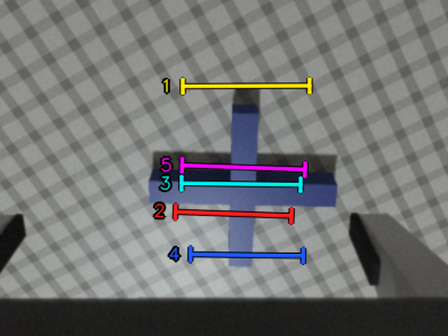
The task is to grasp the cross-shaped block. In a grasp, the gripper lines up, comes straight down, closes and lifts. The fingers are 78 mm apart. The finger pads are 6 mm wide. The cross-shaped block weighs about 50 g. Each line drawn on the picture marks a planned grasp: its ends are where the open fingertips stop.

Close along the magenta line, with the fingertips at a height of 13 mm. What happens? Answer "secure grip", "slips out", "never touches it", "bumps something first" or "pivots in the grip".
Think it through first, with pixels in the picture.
Open fingertips: (182, 165) and (305, 169)
Way in: clear.
The fingers overlap it by 4 mm from their tips.
Width at the pads: 15 mm
Once gripped, the pads press on it head-on.
Weight: about 50 g
Center of mass: (242, 187), 17 mm horizontally from the middle of where it's gripped
The pads can hold that.
Answer: secure grip
